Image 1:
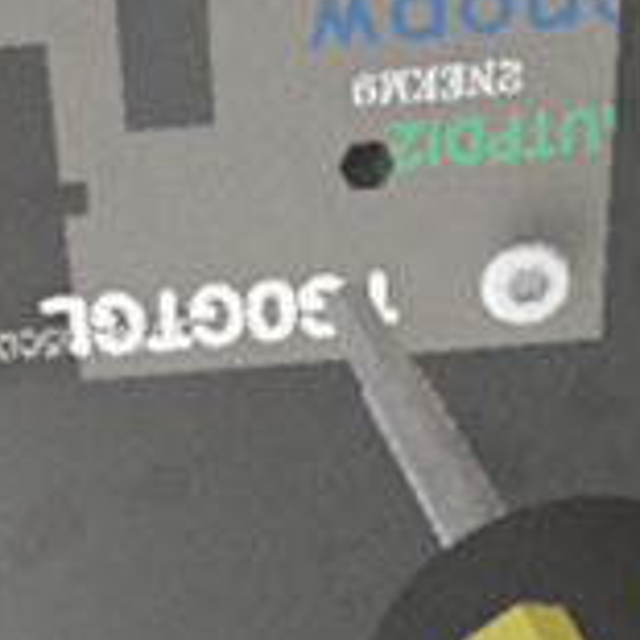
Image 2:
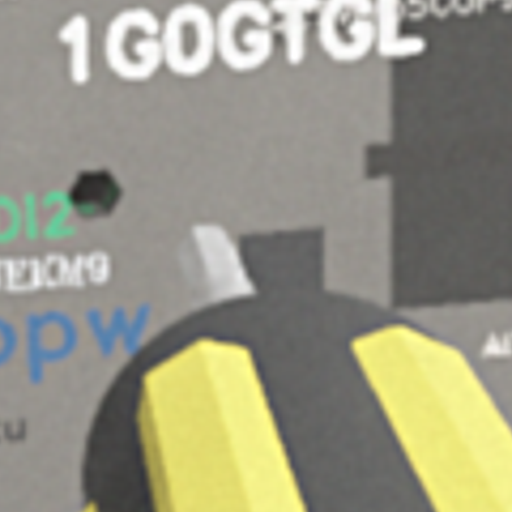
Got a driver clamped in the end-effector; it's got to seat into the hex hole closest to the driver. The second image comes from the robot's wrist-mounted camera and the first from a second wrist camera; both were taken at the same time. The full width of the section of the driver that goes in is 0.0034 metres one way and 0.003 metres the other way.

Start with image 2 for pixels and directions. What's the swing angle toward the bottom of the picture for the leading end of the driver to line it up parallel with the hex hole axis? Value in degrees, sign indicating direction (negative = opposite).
1
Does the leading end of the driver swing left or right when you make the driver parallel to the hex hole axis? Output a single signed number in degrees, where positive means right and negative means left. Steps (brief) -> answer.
Leading end at (205, 249)
30 mm back along its center line: (267, 425)
If it were straight, that would be at (362, 418)
The difference has a component of 92.4 px left
At about 20.96 px/mm, that's 92.4 / 20.96 = 4.4 mm
Its rear end leans asin(4.4 / 30) = 8° that way, so its leading end points right
Final answer: -8
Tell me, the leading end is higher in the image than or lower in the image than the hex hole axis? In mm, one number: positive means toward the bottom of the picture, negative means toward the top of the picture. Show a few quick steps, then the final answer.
Leading end at (205, 249), hex hole at (94, 194)
Gap along the axis ≈ 18.1 mm
Pushed straight in, it lands at (140, 179)
Its miss has a component of 14.9 px toward the top of the picture
Scale that way ≈ 13.96 px/mm
Offset = 14.9 / 13.96 = 1.1 mm
Final answer: -1.1
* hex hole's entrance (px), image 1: (366, 165)
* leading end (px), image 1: (347, 304)
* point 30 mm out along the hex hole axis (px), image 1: (428, 388)
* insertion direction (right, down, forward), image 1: [0.00, -0.57, 0.82]
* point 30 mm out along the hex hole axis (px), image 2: (201, 324)
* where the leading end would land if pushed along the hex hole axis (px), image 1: (319, 180)
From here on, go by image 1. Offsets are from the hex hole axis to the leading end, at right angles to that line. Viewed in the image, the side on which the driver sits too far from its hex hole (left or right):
Left
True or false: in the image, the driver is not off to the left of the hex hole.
False
